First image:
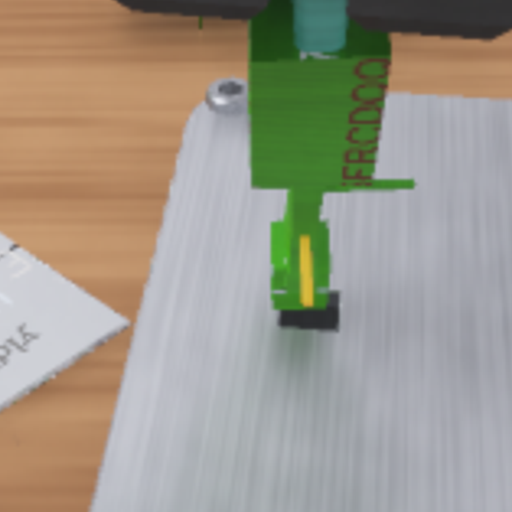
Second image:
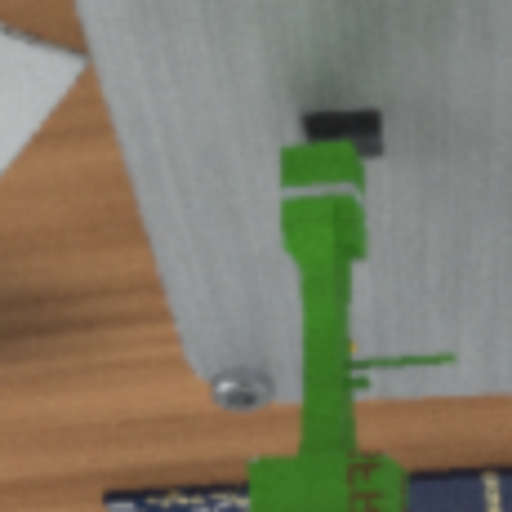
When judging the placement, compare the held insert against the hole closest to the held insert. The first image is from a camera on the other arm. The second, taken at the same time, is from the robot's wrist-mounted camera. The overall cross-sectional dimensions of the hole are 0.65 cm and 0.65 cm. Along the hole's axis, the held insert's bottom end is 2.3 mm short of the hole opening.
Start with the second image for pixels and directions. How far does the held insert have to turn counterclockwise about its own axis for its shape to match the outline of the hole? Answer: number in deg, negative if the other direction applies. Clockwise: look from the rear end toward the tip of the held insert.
-8

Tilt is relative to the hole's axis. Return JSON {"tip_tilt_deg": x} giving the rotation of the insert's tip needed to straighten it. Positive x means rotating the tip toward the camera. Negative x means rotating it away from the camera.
{"tip_tilt_deg": -17}

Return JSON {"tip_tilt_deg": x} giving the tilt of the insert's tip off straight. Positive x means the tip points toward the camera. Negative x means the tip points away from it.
{"tip_tilt_deg": 17}

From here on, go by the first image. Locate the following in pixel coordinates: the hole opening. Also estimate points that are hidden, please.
(310, 308)

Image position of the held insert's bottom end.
(297, 287)

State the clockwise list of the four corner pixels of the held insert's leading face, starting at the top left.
(270, 265), (323, 263), (326, 309), (271, 311)

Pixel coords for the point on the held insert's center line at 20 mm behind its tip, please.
(305, 175)

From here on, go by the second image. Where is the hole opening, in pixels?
(342, 136)

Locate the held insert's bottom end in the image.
(322, 154)

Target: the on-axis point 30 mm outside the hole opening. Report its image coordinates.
(346, 455)

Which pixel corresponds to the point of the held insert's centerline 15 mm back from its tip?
(327, 329)

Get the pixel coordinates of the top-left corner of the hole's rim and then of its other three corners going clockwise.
(300, 114), (379, 110), (382, 157), (307, 160)

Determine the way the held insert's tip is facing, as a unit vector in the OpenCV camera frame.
[-0.02, -0.99, 0.13]

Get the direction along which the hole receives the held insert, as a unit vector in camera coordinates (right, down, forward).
[-0.01, -0.91, 0.42]

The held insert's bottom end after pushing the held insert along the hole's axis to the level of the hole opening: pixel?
(322, 131)

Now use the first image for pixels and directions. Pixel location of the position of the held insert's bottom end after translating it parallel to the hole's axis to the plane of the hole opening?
(296, 302)
